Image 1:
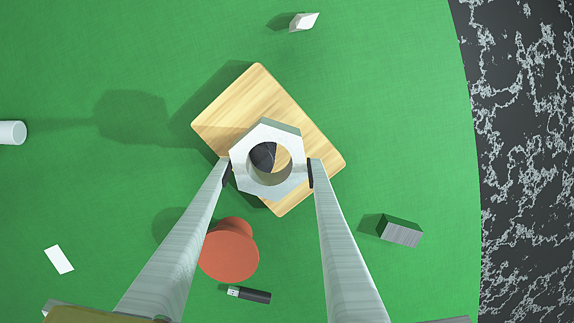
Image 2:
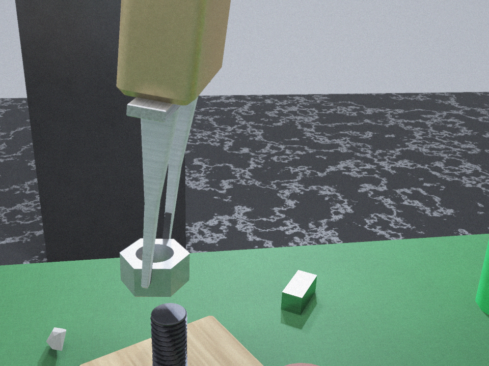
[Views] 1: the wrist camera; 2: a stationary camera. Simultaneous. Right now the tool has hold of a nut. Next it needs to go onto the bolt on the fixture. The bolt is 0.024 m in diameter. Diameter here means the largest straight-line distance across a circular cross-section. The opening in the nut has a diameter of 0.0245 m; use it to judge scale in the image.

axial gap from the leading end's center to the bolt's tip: 17 mm
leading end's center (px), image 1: [270, 153]
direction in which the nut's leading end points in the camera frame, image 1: [-0.01, -0.31, 0.95]
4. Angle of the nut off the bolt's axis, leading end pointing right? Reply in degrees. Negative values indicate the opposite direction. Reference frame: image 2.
-1
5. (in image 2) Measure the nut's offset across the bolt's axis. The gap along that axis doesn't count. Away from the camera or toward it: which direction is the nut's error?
Away from the camera.
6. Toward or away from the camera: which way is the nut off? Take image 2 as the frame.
Away from the camera
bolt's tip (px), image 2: [168, 313]
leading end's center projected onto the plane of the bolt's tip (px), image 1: [271, 145]
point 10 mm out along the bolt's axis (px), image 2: [168, 300]
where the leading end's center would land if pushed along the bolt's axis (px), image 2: [155, 302]
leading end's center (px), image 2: [155, 280]
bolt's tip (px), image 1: [255, 162]
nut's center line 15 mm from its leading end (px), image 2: [154, 260]
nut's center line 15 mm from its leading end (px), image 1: [269, 161]
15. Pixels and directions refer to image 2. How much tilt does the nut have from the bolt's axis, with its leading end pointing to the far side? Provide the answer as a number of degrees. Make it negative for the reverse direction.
-1
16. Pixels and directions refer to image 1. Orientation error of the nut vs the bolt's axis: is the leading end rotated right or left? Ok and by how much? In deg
1° left
